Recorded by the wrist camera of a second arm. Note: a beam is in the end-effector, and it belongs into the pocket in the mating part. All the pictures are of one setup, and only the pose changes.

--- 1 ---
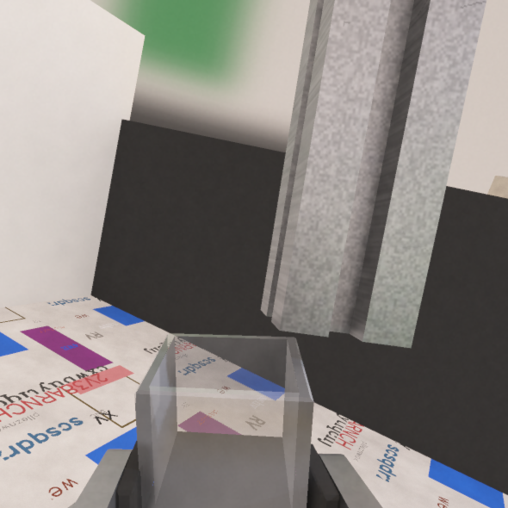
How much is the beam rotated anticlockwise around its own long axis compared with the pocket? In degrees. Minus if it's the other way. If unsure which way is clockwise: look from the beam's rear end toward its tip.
6

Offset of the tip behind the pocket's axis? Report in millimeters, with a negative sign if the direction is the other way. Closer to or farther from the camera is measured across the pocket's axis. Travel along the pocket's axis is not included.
10.4
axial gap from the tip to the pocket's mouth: 2.9 mm

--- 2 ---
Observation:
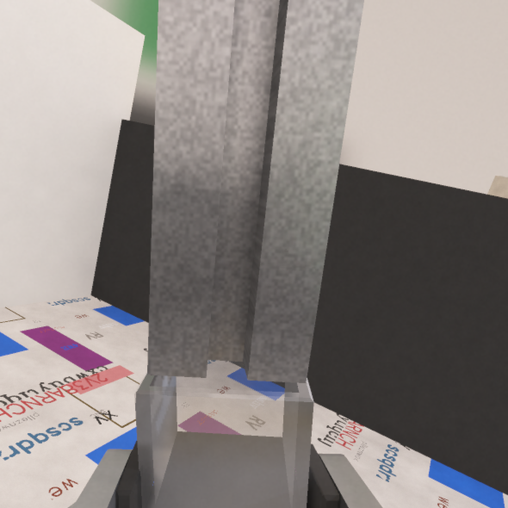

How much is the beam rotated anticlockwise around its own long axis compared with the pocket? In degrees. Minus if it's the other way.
8

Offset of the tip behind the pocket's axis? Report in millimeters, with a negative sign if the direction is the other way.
-4.0
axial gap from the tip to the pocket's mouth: 3.5 mm

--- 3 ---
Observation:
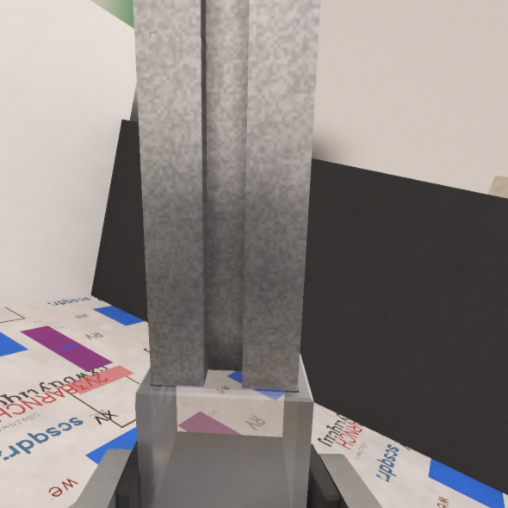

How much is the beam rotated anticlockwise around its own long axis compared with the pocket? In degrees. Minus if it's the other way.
0

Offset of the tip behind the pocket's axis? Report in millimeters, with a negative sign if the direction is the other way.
0.0
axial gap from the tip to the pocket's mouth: 0.1 mm

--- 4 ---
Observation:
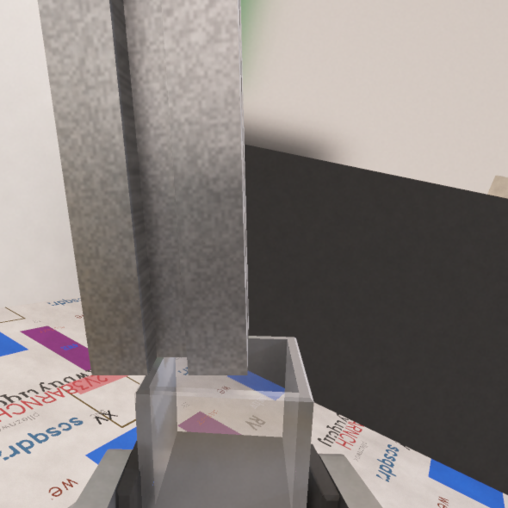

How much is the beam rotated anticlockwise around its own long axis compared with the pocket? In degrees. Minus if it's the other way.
0

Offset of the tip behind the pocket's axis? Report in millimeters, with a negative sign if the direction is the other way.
-3.6
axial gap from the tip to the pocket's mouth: 3.9 mm

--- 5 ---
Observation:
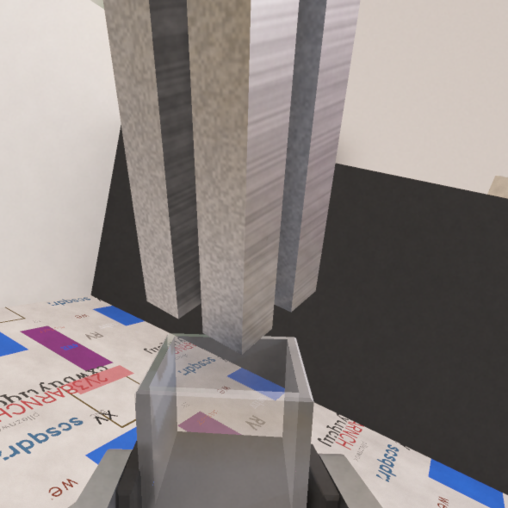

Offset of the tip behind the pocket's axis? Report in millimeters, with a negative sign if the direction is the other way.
6.6
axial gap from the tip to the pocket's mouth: 8.8 mm

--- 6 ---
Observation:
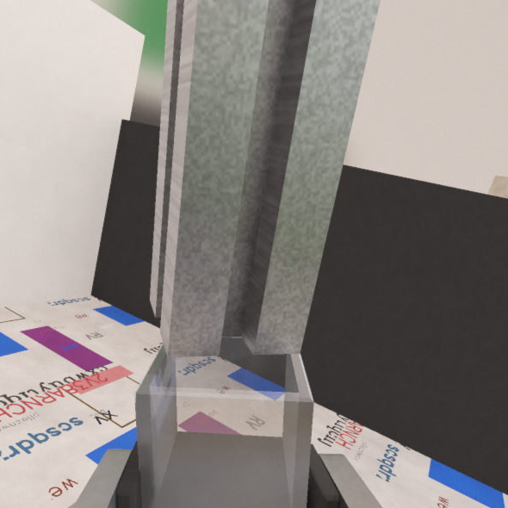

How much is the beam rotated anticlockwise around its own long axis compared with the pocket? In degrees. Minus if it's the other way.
20

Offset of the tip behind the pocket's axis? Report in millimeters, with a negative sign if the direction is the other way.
3.7
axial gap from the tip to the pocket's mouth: 4.7 mm

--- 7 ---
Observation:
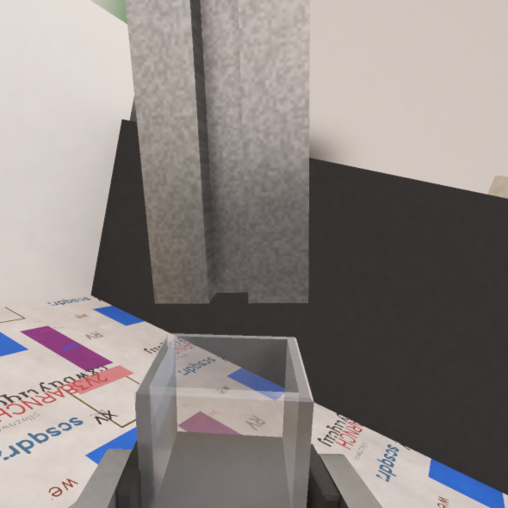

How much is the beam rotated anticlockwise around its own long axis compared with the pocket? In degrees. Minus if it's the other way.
-6

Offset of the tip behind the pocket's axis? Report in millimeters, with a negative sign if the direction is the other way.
0.2
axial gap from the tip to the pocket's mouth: 12.1 mm
